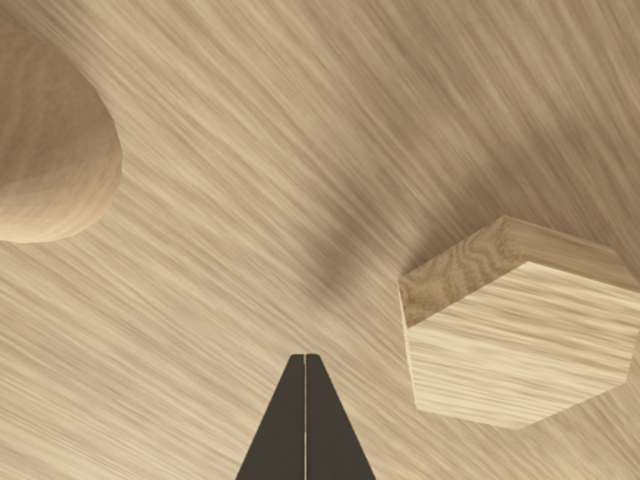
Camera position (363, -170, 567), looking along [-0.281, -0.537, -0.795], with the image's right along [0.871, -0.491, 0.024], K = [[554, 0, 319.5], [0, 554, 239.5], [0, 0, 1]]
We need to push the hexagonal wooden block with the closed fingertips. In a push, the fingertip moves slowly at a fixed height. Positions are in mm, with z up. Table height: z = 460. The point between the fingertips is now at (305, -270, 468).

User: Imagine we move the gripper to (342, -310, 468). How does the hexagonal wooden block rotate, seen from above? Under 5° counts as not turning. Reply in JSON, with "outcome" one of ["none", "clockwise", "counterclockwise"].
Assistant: {"outcome": "counterclockwise"}
